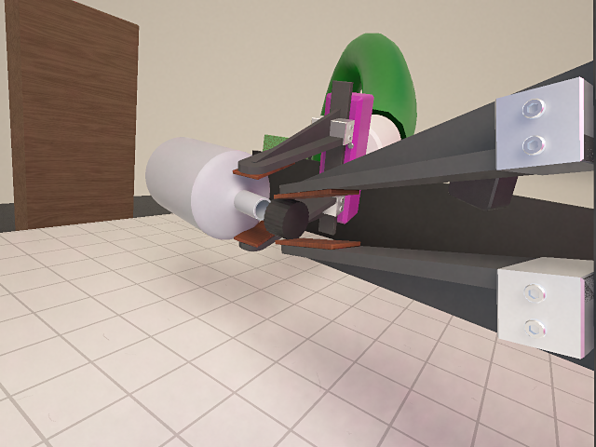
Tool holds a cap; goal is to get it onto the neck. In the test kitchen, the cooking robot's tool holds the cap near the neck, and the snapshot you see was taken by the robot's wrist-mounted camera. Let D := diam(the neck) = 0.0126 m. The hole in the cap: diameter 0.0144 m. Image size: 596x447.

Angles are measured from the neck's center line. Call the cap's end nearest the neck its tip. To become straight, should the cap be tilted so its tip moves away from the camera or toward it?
It should be tilted so its tip moves away from the camera.

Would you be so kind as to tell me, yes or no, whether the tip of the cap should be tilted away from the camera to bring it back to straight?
Yes

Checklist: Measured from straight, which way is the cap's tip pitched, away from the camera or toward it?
The tip is pitched 6° toward the camera.
